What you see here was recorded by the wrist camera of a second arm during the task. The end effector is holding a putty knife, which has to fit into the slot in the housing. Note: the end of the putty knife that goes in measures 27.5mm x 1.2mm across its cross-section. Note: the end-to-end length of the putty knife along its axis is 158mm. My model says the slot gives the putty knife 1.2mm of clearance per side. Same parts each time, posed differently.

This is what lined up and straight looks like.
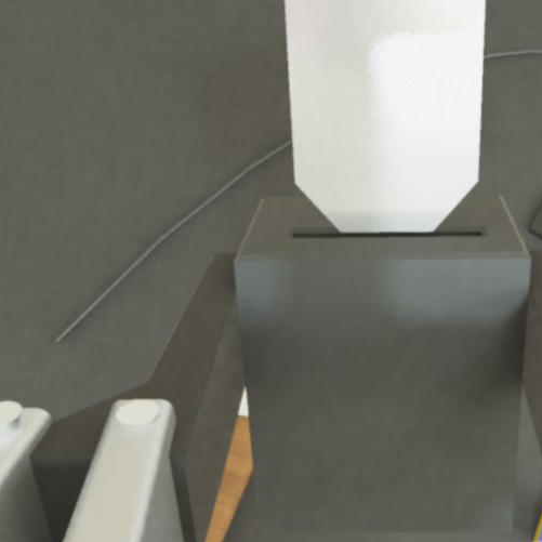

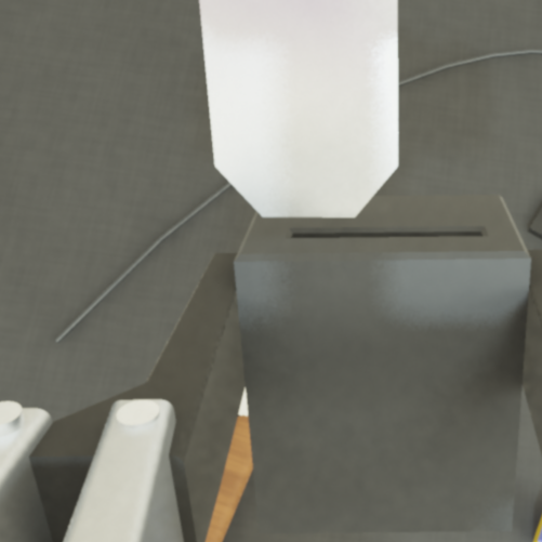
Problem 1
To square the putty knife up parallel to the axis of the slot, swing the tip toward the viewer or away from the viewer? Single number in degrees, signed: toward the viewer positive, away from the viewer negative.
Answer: -1
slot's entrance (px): (386, 231)

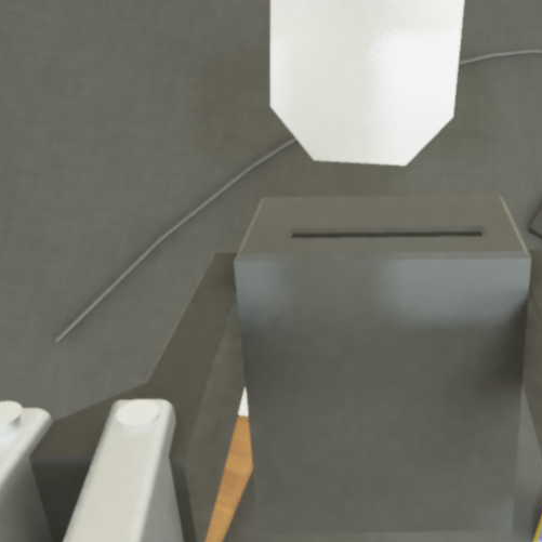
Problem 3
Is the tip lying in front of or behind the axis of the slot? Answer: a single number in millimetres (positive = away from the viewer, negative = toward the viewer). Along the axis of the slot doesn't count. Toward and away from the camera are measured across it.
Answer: 5
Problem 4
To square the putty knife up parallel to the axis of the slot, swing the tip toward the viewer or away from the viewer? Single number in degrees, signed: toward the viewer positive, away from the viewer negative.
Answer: 2
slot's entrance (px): (386, 231)

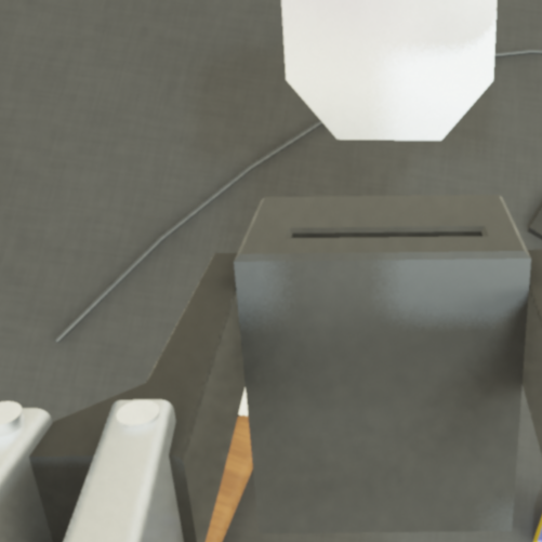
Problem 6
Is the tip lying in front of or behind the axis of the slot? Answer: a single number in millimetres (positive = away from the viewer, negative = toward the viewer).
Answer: -9
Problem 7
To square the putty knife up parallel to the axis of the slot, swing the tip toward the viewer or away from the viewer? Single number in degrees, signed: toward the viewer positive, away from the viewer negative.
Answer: 0
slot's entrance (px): (386, 231)

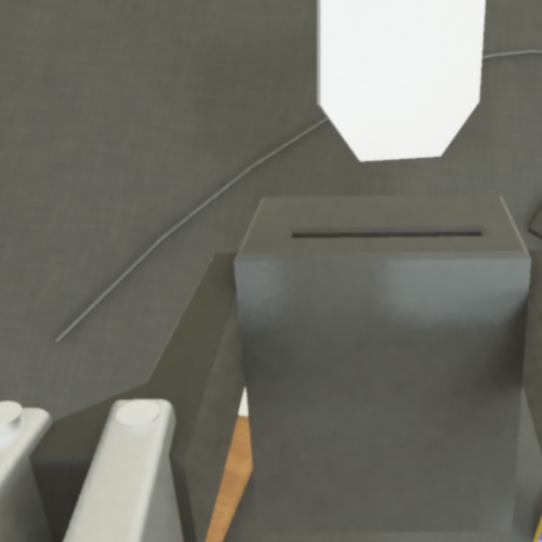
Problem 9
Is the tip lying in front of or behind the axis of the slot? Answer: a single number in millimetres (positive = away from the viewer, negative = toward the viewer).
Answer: 0
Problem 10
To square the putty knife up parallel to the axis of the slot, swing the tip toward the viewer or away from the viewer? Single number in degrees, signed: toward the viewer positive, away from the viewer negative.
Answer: -6
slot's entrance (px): (386, 231)

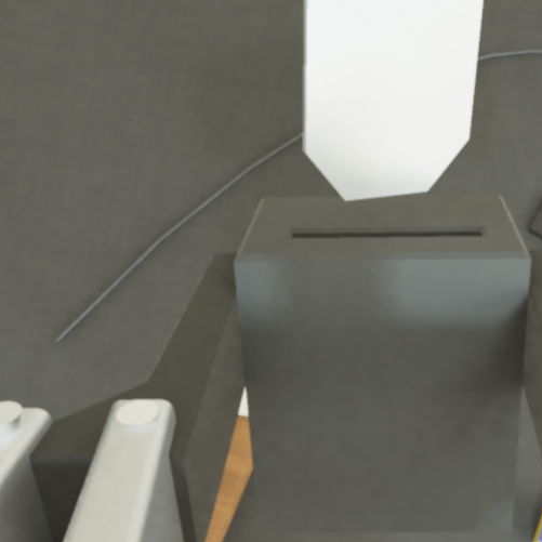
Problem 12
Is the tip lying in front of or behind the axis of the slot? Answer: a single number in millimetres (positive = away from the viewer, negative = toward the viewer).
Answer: 2
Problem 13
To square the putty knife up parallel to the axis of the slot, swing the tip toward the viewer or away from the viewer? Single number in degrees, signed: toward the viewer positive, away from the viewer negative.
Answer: 2
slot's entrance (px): (386, 231)

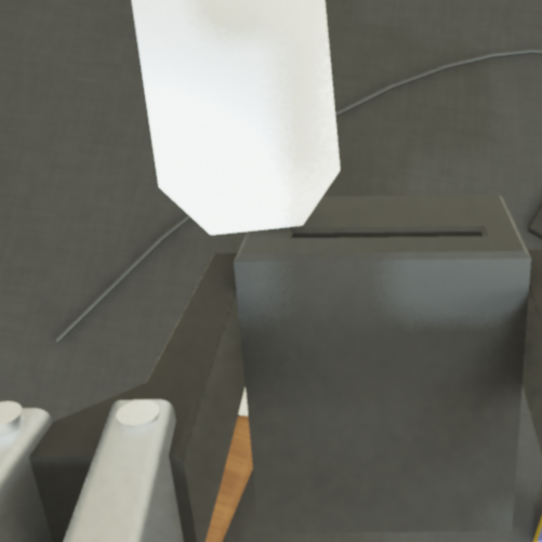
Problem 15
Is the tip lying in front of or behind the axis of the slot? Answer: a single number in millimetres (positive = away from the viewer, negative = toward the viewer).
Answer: 2
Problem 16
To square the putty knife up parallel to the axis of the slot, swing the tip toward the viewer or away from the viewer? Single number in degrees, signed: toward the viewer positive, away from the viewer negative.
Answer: -10
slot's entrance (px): (386, 231)

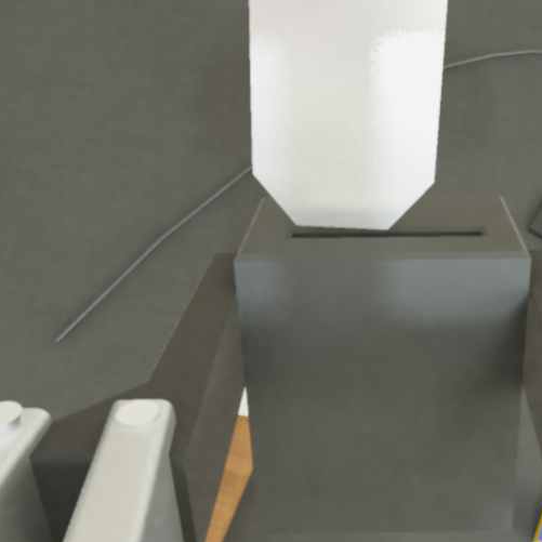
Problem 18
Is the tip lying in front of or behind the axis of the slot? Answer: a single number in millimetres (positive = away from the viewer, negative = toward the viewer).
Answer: 1
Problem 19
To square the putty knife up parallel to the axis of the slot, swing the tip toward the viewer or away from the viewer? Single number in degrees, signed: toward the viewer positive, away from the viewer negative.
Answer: 0
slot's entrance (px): (386, 231)
